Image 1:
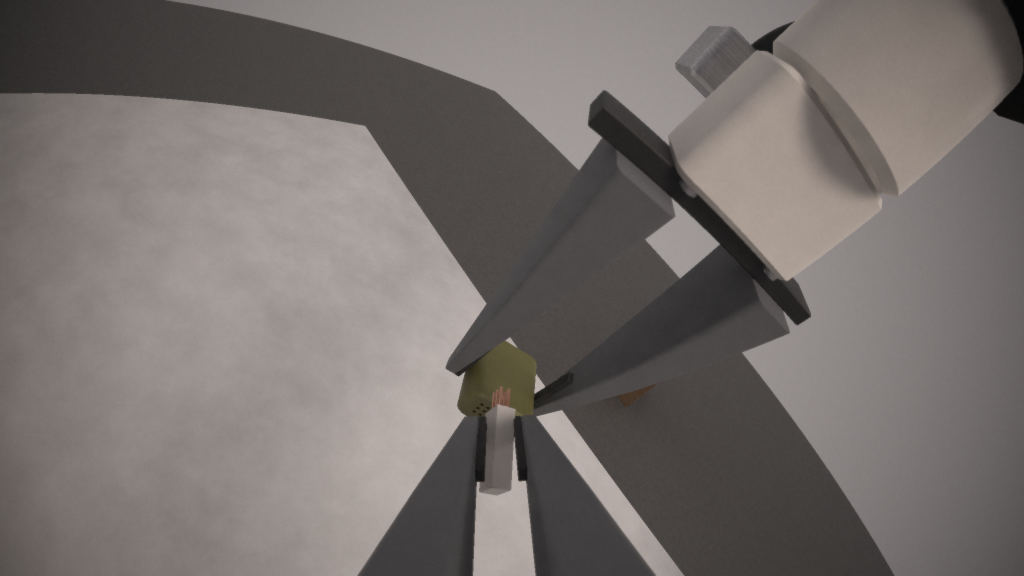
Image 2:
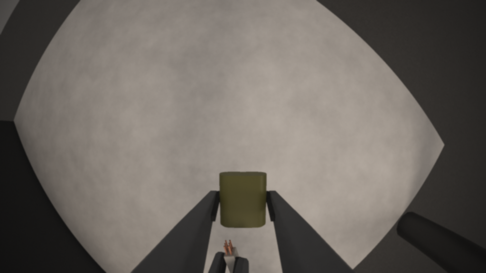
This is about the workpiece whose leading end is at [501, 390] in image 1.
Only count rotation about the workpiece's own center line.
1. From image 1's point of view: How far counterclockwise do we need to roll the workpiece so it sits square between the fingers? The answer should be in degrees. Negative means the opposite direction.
28

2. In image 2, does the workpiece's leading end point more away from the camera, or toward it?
toward

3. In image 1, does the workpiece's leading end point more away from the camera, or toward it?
away

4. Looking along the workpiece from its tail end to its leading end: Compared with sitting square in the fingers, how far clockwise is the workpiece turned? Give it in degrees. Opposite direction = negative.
28

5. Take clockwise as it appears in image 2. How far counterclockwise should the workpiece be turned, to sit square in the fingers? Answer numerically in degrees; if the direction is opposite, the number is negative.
-28
